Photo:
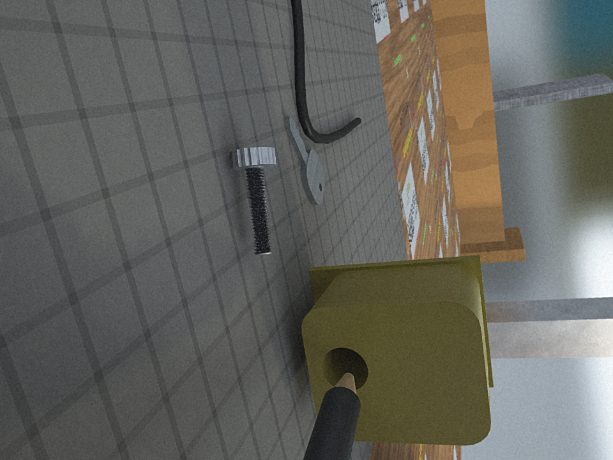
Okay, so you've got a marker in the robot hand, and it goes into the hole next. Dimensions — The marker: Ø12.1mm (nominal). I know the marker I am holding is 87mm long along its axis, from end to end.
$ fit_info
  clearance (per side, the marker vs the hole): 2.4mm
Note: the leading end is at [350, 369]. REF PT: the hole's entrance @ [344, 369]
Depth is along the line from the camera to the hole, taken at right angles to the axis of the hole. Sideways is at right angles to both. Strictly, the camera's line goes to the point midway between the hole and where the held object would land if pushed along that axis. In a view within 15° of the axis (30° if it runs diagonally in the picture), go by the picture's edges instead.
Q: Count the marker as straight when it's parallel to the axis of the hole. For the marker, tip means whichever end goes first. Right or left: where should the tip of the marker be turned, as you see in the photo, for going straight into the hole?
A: right
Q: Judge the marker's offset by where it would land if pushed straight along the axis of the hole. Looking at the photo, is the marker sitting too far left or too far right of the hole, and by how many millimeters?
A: Too far right, 2 mm
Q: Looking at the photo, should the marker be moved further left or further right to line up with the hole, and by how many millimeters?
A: Further left, 2 mm
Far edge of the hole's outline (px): [336, 388]
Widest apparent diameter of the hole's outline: 48 px
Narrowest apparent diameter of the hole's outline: 41 px
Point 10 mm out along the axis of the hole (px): [337, 384]
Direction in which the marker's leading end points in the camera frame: [0.21, -0.26, 0.94]
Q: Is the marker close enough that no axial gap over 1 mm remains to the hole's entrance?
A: Yes
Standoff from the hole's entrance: 0 mm
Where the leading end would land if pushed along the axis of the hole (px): [350, 369]
